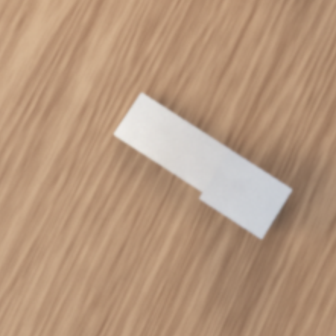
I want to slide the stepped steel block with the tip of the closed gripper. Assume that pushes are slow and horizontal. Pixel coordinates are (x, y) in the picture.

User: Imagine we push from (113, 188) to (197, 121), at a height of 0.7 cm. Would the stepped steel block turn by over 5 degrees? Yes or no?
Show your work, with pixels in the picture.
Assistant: In the picture, it goes mostly right.
The center of mass is at (224, 176).
The push's line passes above the center of mass.
Pushing right, above the center of mass, turns it clockwise.
Answer: Yes
